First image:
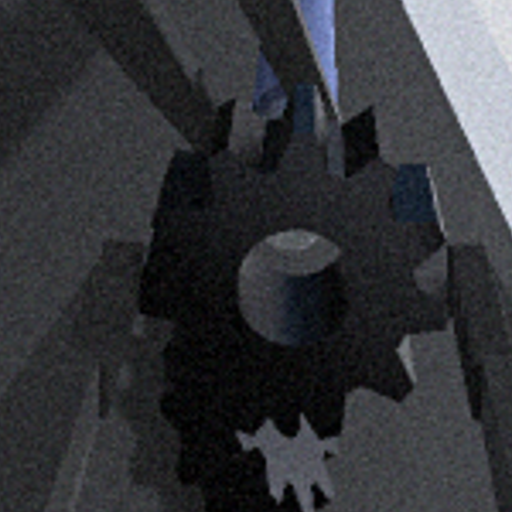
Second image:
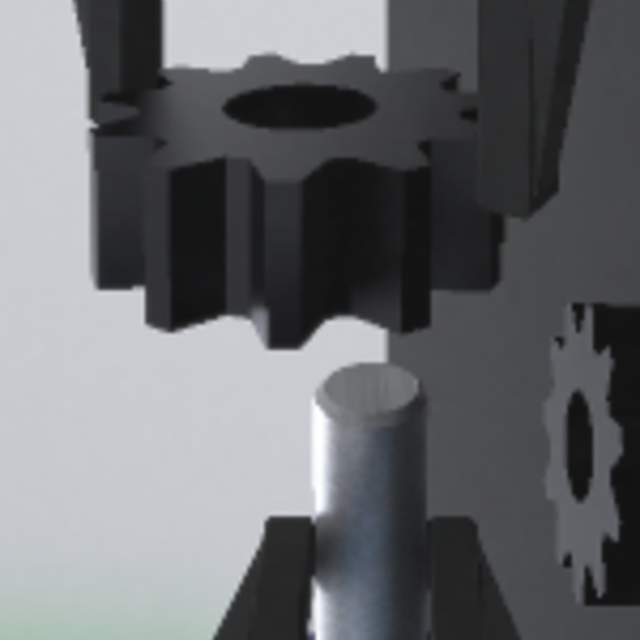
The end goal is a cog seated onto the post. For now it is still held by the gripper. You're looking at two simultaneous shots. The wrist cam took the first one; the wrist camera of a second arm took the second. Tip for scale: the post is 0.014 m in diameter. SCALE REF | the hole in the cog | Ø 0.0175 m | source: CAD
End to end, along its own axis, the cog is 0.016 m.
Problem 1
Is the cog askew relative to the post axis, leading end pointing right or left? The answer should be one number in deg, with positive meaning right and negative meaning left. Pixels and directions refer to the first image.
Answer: 0
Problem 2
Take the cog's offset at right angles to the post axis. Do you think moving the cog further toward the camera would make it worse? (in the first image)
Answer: Yes
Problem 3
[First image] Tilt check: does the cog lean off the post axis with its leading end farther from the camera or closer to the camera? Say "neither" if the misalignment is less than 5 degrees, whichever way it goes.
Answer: neither
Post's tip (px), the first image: x=288, y=219
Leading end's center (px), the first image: x=297, y=223
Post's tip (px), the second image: x=371, y=386
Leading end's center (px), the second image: x=300, y=246
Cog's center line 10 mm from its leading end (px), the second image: x=300, y=161
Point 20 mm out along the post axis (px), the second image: x=371, y=229
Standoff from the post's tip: 22.0 mm
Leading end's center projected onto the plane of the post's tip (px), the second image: x=301, y=431
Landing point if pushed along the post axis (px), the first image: x=299, y=154
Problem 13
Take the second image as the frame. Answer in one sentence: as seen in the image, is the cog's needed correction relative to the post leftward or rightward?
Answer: Its needed correction is rightward.
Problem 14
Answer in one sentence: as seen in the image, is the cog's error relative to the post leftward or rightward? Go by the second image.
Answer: Its error is leftward.
